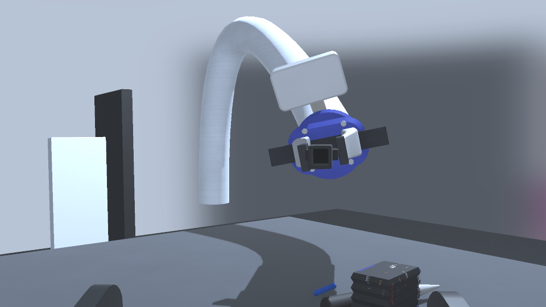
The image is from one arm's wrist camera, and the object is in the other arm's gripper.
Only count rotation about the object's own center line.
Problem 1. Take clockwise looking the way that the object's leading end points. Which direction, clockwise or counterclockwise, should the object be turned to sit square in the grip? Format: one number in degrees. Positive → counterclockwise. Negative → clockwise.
-10
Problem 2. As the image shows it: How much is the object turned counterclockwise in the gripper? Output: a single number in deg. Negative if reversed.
-10
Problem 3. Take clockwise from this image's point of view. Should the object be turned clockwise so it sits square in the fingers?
No
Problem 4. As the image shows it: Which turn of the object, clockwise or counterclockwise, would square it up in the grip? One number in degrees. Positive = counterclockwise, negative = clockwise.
10
